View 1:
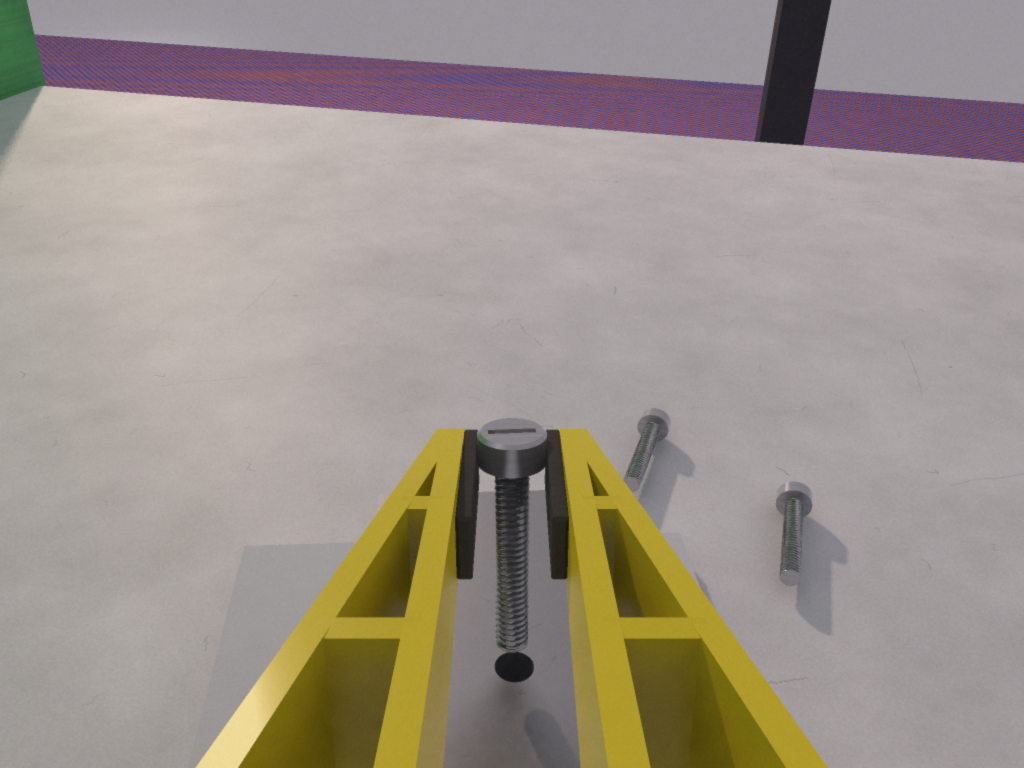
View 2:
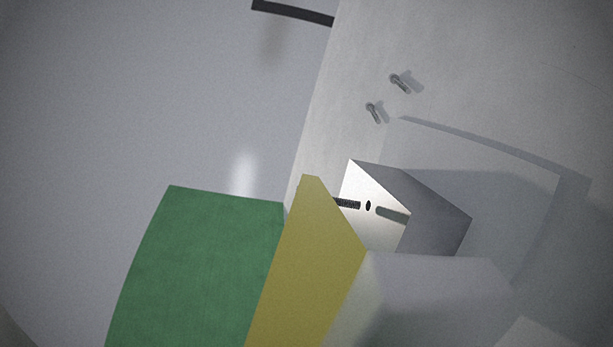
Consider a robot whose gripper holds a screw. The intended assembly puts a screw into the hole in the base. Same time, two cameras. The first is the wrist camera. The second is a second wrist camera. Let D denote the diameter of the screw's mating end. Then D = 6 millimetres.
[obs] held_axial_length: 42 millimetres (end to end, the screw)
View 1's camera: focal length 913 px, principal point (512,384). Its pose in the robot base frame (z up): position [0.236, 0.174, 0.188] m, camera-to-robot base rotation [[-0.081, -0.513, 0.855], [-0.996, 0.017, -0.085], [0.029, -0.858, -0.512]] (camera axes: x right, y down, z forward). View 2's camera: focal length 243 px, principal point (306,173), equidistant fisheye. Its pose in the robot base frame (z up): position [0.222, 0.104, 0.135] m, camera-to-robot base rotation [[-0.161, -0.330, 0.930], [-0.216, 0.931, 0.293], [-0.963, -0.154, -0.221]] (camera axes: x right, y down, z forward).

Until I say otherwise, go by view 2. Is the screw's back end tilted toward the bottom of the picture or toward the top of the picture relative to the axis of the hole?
up
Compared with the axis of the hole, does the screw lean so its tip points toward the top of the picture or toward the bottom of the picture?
down
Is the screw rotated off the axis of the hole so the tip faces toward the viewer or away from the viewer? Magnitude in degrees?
toward, 8 degrees
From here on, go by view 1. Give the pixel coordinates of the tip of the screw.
(511,642)
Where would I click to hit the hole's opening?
(514,666)
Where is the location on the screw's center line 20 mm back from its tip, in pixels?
(511,547)
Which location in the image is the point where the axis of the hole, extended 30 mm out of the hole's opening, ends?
(519,540)
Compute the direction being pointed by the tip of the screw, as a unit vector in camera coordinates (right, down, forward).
[0.00, 0.92, 0.38]
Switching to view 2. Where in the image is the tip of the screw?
(359,205)
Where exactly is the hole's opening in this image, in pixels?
(368,205)
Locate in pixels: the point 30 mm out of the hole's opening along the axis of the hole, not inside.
(325,200)
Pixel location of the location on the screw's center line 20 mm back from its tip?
(329,200)
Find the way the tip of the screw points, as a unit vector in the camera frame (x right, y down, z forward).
[0.98, 0.18, 0.08]
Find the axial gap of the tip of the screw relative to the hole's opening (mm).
6.1 mm
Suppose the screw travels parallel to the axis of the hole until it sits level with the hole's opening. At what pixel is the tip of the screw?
(367,206)
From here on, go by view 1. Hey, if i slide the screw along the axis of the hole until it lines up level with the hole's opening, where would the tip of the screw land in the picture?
(511,666)
